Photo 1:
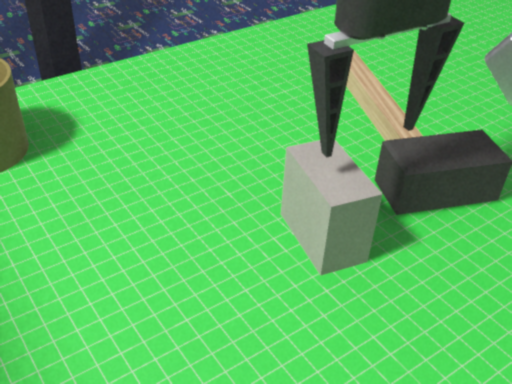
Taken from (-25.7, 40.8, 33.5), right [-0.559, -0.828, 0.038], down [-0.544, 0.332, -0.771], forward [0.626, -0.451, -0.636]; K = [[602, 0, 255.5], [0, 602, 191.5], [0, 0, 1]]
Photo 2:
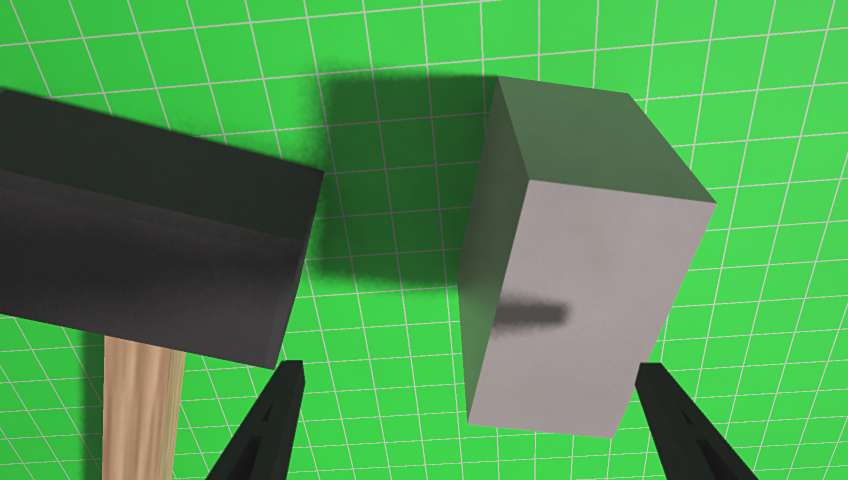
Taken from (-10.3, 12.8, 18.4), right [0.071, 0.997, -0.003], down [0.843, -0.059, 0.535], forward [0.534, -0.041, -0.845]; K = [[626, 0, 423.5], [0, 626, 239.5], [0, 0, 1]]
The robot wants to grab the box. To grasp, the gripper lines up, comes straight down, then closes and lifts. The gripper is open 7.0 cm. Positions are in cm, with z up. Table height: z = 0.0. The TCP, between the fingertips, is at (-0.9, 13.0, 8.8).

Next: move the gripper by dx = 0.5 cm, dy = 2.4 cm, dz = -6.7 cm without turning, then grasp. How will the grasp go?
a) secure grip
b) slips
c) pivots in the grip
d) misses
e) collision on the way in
a
